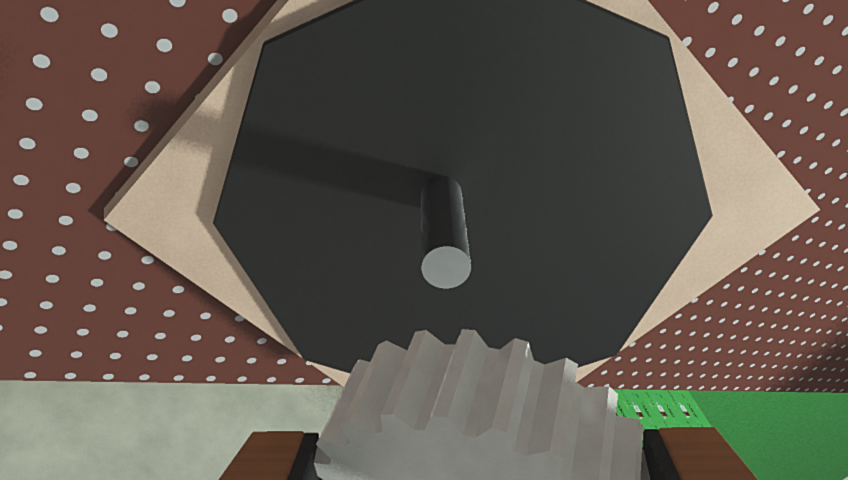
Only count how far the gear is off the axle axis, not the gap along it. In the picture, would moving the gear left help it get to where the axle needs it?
Yes
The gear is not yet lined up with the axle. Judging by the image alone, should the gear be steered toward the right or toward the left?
Toward the left
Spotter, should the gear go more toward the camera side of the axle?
Yes
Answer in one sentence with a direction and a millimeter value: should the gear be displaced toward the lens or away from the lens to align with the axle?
It should be displaced 7.9 mm toward the lens.
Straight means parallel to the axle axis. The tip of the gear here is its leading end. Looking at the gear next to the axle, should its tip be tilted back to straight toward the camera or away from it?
Its tip should be tilted back away from the camera.
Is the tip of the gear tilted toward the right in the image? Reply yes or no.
yes
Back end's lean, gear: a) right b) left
b
